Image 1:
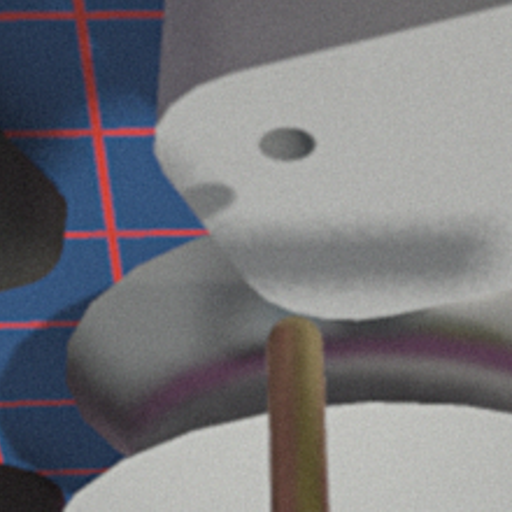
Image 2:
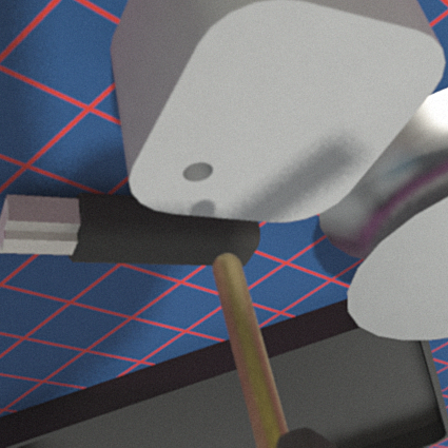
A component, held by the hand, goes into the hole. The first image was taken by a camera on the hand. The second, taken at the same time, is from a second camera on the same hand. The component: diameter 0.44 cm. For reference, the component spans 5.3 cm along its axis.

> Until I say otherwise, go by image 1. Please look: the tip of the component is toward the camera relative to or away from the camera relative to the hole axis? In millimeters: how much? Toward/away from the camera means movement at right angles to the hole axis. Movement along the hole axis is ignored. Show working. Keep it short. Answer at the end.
Image 1: tip at (293, 319), hole at (287, 144)
Image 2: tip at (223, 256), hole at (198, 172)
Let g be the gap along the axis, d the offset away from image 1's camera, and s the offset to the right in image 1
s ≈ 0.6 mm
In image 1 it looks 13.7 mm out along the axis: 0.81 g + 0.58 d = 13.7
In image 2 it looks 1.2 mm across the axis (right is positive): 0.63 d + 0.78 s = 1.2
Solving: g = 16.1 mm, d = 1.2 mm
Answer: Away, 1.2 mm
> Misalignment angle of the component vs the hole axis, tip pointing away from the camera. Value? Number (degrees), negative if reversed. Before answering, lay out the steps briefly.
Tip at (293, 319)
10 mm back along its center line: (297, 439)
If it were straight, that would be at (293, 438)
The difference has a component of 1.2 px away from the camera
At about 6.28 px/mm, that's 1.2 / 6.28 = 0.2 mm
Its tail end leans asin(0.2 / 10) = 1° that way, so its tip points toward the camera
Answer: -1
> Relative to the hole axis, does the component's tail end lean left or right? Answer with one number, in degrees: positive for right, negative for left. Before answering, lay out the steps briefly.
Tip at (293, 319)
10 mm back along its center line: (297, 439)
If it were straight, that would be at (293, 438)
The difference has a component of 4.1 px right
At about 13.26 px/mm, that's 4.1 / 13.26 = 0.3 mm
Its tail end leans asin(0.3 / 10) = 2° that way, so its tip points left
Answer: 2
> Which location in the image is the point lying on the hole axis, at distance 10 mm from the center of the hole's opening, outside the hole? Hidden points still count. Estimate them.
(286, 245)
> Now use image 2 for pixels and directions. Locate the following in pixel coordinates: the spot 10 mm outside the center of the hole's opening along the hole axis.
(208, 222)
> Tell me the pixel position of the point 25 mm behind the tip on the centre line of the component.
(266, 417)
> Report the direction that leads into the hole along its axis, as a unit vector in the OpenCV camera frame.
[-0.23, -0.75, 0.62]
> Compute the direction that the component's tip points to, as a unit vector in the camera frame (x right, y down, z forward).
[-0.27, -0.74, 0.62]
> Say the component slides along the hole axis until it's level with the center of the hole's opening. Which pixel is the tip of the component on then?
(205, 172)
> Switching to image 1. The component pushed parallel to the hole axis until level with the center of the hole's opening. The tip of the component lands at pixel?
(293, 152)
